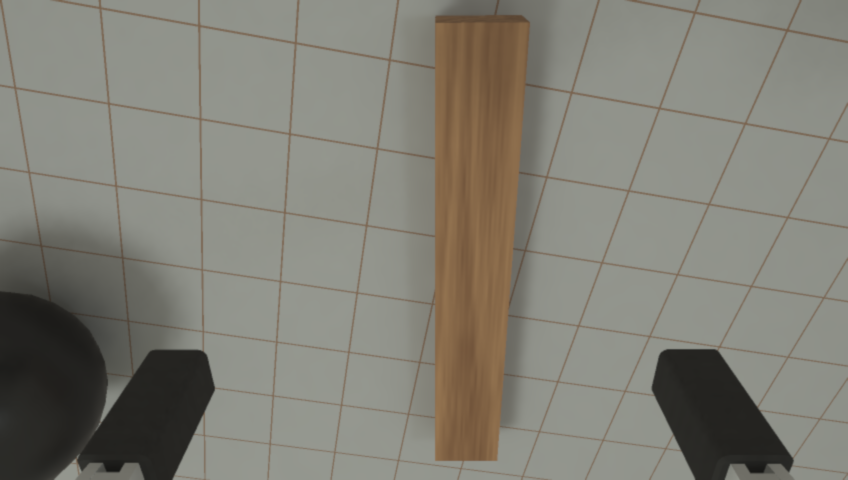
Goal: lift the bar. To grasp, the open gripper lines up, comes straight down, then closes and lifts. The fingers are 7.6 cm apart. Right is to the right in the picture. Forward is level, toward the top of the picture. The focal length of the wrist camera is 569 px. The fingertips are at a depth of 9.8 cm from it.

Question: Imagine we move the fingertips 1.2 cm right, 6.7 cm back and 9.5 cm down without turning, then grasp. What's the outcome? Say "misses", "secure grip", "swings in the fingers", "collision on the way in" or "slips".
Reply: secure grip

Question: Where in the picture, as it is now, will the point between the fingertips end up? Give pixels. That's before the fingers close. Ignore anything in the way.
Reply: (463, 337)

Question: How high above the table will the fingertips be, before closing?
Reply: 0.8 cm

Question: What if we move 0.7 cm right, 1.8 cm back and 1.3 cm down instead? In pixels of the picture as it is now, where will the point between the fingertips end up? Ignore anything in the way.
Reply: (464, 398)
